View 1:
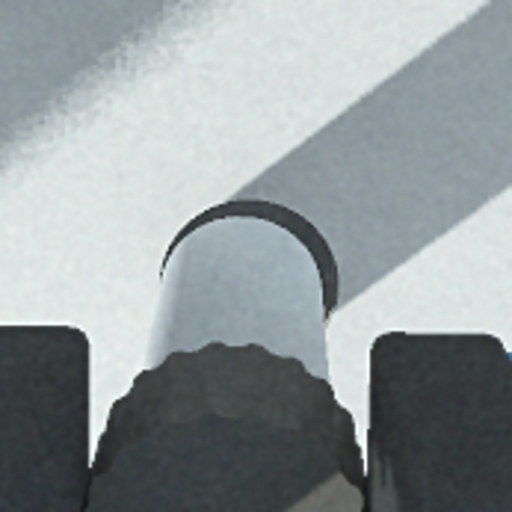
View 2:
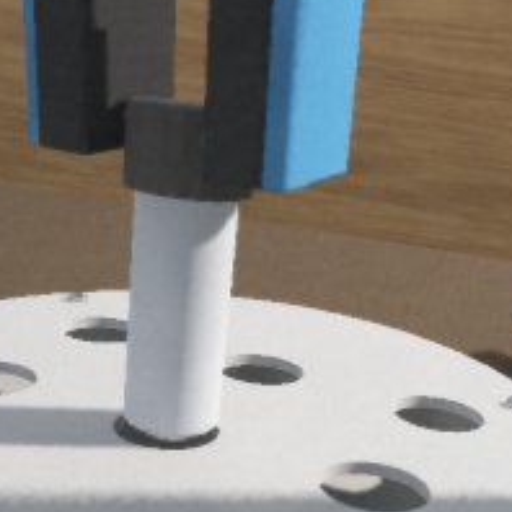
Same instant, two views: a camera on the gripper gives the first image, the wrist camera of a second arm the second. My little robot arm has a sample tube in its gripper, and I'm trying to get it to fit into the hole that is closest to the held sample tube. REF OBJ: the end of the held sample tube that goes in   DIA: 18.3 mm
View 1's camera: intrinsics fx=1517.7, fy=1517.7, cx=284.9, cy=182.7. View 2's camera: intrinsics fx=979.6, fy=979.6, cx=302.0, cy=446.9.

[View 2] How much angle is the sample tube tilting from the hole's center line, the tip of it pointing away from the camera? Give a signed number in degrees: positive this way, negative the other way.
-1
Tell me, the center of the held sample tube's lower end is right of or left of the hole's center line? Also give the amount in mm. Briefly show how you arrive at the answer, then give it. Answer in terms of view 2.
Tip at (170, 420), hole at (166, 427)
Gap along the axis ≈ 1.8 mm
Pushed straight in, it lands at (170, 429)
Its miss has a component of 3.7 px right
Scale that way ≈ 5.19 px/mm
Offset = 3.7 / 5.19 = 0.7 mm
Answer: 0.7 mm right
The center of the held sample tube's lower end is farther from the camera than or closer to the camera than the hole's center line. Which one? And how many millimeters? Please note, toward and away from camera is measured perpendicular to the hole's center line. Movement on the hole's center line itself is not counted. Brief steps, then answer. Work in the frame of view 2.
View 2: tip at (170, 420), hole at (166, 427)
View 1: tip at (241, 290), hole at (249, 286)
Let g be the gap along the axis, d the offset away from view 2's camera, and s the offset to the right in view 2
s ≈ 0.7 mm
In view 2 it looks 1.4 mm out along the axis: 0.92 g + 0.4 d = 1.4
In view 1 it looks 0.6 mm out along the axis: 0.32 g + 0.77 d + 0.56 s = 0.6
Solving: g = 1.7 mm, d = -0.4 mm
Answer: 0.4 mm closer
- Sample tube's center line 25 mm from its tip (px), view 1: (235, 378)
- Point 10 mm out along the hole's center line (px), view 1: (247, 315)
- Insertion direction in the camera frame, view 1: [0.00, -0.25, 0.97]
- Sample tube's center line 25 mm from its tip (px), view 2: (180, 294)
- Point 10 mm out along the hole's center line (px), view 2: (169, 379)
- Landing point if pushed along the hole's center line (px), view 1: (241, 285)
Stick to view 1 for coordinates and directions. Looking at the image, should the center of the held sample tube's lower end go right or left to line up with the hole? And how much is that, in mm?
0.9 mm right
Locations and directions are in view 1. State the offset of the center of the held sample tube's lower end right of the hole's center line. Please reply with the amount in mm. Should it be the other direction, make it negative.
-0.9
